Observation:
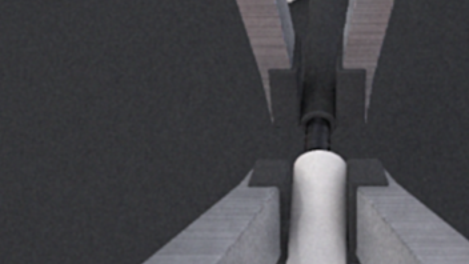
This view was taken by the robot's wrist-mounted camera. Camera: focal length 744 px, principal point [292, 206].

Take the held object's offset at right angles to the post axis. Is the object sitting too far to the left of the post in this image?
No
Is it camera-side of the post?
Yes.
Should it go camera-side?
No.
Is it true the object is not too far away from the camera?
Yes
